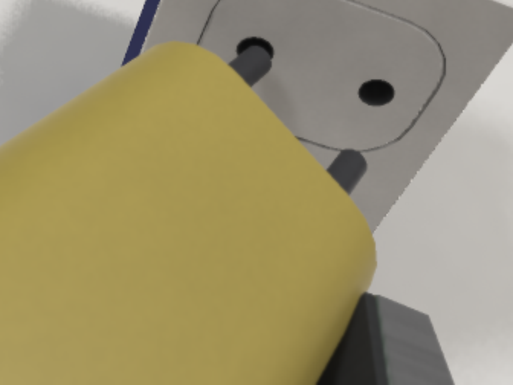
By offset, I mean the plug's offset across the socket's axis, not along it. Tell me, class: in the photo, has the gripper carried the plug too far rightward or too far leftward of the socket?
It has carried it too far leftward.

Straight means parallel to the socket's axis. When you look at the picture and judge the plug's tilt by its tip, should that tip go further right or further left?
The tip should go further left.

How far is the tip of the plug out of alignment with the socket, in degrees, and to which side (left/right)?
25 degrees, right

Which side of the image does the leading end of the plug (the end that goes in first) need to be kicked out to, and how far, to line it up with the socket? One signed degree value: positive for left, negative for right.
25°

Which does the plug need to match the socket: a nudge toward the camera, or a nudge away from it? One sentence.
It needs a nudge toward the camera.

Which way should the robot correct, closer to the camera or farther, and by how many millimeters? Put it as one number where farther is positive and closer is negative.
-1.2 mm

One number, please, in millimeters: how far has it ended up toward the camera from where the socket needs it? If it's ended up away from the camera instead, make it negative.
-1.2 mm

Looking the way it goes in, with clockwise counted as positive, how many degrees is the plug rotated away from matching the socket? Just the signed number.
+13

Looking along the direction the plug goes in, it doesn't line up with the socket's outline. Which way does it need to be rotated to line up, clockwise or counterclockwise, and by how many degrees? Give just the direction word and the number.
counterclockwise 13

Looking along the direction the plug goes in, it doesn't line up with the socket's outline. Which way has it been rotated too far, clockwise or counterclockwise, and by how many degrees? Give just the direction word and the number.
clockwise 13

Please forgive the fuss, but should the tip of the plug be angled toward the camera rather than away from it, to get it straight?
Yes

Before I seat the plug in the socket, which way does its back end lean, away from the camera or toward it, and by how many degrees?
Toward the camera, by 11 degrees.
